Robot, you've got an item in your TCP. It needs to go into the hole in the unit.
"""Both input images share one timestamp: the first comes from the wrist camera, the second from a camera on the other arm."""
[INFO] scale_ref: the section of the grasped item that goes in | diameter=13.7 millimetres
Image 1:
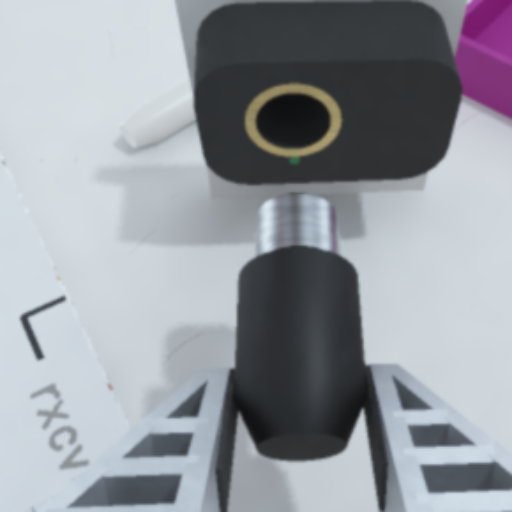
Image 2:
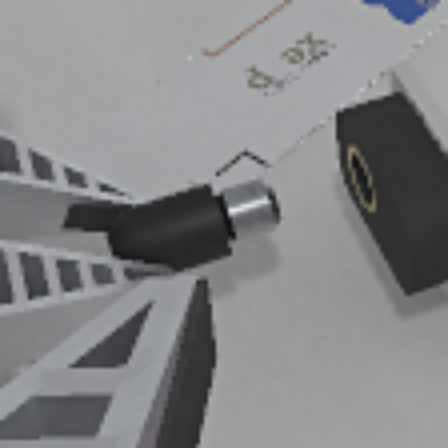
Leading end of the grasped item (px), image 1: [297, 210]
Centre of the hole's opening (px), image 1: [293, 122]
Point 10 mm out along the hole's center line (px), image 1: [296, 161]
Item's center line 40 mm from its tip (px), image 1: [301, 445]
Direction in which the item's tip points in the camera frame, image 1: [-0.05, -0.85, 0.53]
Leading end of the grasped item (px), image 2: [275, 201]
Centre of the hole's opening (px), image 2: [361, 179]
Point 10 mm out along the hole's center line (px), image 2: [325, 191]
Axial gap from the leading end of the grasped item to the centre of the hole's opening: 22.9 mm
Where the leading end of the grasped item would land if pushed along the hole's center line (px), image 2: [360, 173]
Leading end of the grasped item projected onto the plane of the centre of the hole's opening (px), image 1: [291, 114]
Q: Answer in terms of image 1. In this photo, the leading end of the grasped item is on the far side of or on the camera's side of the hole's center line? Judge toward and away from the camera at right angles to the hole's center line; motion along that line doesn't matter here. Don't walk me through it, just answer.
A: Camera's side
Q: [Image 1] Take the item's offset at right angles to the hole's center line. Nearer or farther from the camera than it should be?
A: nearer
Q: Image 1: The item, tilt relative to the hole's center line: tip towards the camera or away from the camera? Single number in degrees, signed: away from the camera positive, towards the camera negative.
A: -1
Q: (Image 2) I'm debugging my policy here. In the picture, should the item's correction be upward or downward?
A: Downward
